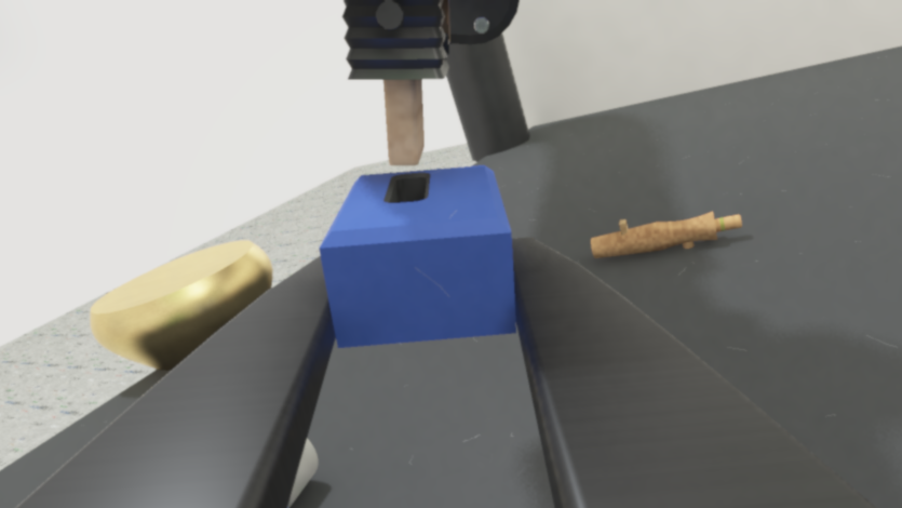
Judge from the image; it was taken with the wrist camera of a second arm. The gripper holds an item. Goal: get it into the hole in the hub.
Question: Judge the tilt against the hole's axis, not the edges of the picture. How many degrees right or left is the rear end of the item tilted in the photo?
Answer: 3.7° right.
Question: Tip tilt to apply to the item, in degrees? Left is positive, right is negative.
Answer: -3.7°
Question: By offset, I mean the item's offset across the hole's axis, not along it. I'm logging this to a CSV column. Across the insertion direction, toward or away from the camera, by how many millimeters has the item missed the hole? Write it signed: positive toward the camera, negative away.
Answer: -8.3
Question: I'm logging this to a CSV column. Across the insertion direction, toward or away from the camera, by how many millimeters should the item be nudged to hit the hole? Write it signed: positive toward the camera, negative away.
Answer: 8.3
